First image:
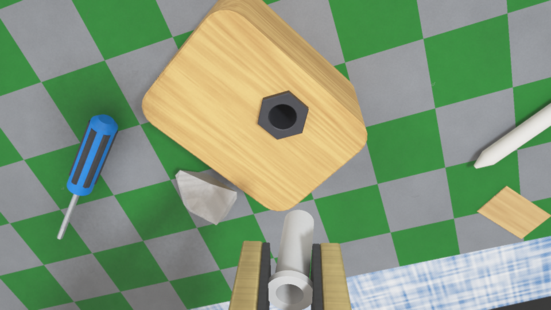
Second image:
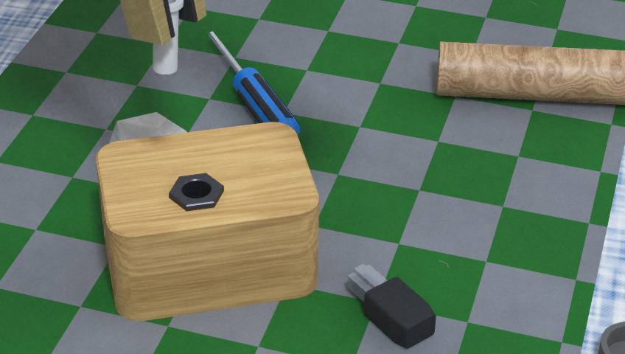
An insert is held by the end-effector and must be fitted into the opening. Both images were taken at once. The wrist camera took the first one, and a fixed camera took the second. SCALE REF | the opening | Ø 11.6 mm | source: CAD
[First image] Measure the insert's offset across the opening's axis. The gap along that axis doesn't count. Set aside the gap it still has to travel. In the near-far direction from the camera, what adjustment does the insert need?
Move it nearer the camera.
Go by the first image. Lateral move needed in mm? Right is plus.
-6.9 mm
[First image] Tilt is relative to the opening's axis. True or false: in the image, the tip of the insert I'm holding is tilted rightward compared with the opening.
True
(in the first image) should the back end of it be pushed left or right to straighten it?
right
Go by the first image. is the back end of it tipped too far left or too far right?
left
